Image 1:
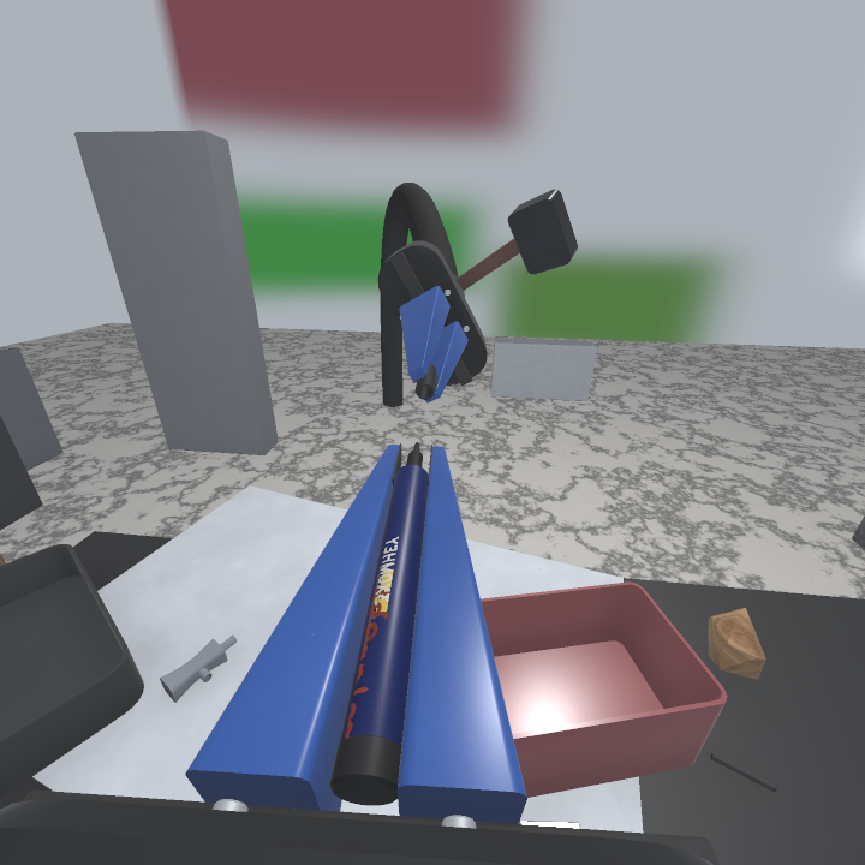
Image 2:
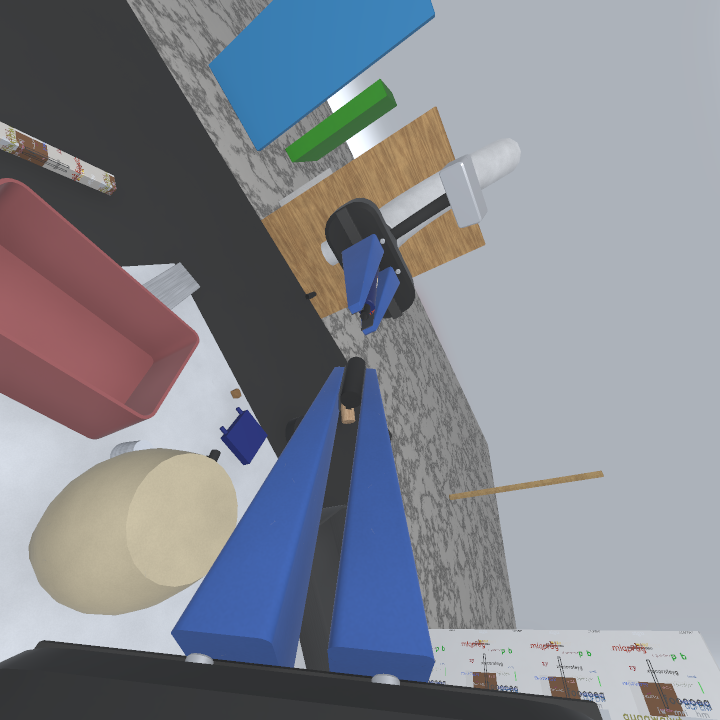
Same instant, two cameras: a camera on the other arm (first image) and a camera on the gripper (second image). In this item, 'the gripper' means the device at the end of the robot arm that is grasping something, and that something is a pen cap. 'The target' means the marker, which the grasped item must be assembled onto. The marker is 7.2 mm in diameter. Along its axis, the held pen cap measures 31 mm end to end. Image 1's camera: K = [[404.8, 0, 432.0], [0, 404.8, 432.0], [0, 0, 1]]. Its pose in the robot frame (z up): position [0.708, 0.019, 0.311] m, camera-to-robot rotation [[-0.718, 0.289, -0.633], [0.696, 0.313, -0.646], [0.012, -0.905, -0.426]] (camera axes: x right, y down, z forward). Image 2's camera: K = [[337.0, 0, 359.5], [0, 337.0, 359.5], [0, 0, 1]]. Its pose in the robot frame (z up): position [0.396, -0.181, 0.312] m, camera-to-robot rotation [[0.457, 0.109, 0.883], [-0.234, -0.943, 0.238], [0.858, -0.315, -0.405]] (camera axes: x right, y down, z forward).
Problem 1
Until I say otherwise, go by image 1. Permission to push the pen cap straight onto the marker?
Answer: Yes. It's lined up and straight, so push it straight on.
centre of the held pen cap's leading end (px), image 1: (425,392)
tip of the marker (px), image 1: (417,444)
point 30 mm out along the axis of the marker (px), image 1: (422,412)
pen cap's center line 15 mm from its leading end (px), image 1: (426,381)
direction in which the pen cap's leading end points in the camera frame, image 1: [-0.05, 0.52, -0.85]
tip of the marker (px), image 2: (363,322)
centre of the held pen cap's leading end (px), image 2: (356,364)
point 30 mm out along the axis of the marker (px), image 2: (360,343)
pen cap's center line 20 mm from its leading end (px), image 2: (353,385)
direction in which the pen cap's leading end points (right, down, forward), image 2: [0.08, -0.53, 0.85]
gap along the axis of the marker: 53.8 mm
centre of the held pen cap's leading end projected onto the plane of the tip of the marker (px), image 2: (363,322)
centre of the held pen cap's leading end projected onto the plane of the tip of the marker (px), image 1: (417,444)

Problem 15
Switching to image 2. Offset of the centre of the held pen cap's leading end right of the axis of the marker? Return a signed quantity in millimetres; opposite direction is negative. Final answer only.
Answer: 0.0
